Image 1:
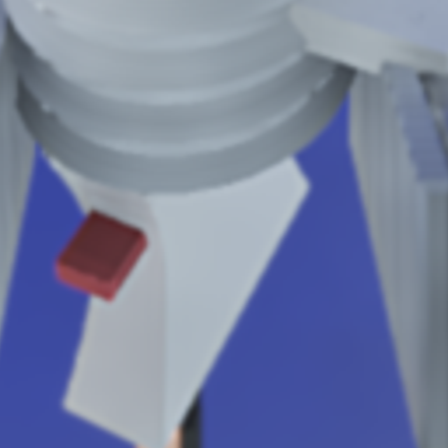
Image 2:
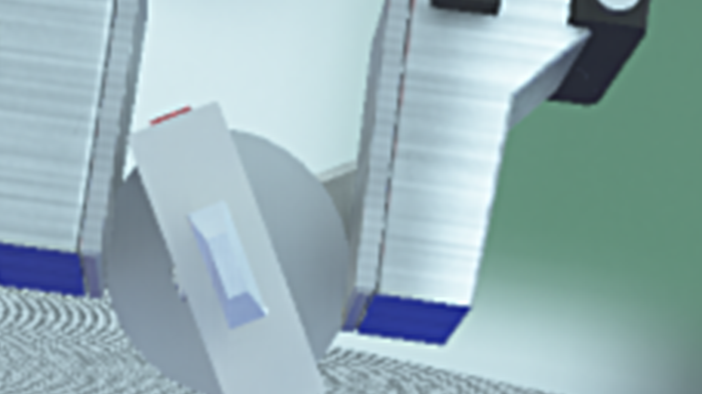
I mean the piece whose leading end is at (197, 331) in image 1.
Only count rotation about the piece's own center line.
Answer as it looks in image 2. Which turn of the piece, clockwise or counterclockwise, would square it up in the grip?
Clockwise
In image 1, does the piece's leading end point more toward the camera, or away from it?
Away
